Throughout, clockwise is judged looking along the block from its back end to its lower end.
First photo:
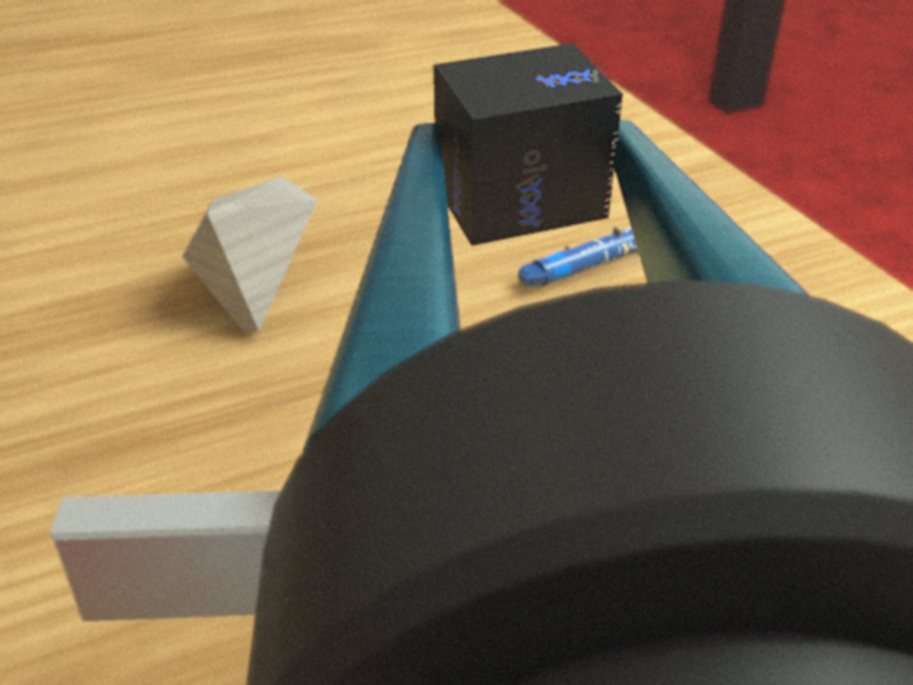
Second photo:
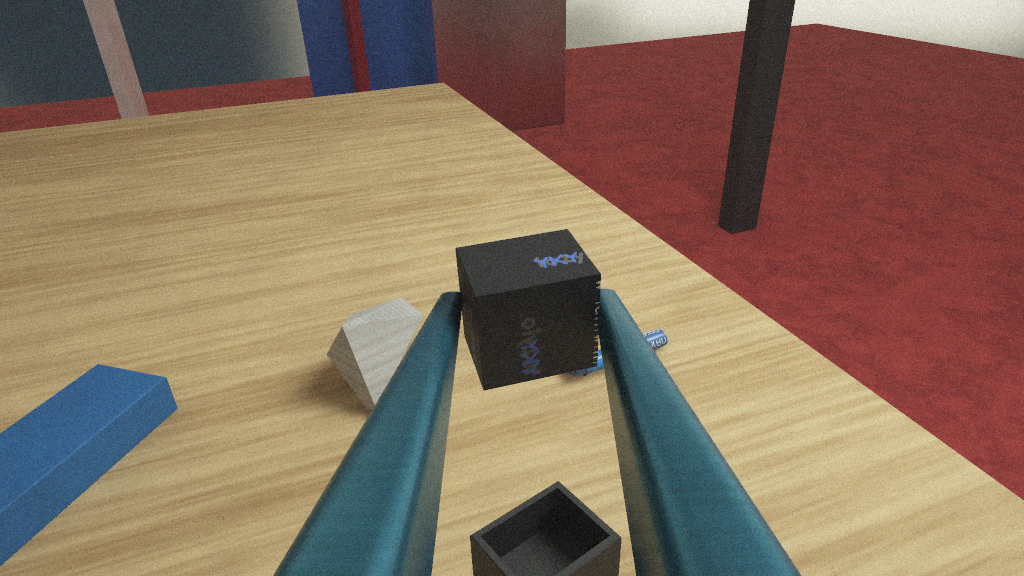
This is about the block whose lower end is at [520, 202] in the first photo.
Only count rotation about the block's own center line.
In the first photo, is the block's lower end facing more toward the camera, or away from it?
away
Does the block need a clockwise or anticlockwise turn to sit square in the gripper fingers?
clockwise
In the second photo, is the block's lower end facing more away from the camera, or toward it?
away
